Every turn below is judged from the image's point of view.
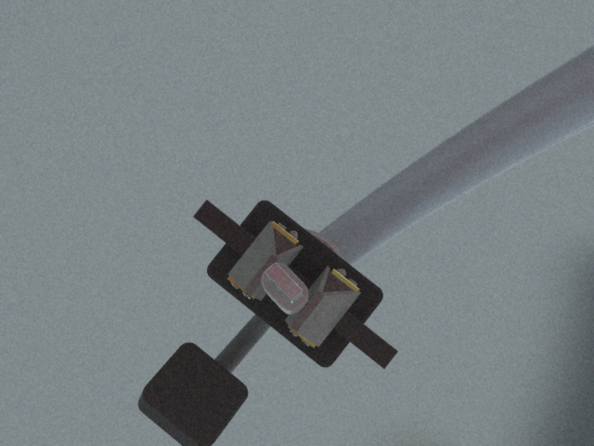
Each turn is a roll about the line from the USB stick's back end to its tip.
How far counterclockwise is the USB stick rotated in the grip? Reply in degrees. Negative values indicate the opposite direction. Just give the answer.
-8

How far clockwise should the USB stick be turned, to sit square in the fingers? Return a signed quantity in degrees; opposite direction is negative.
-8
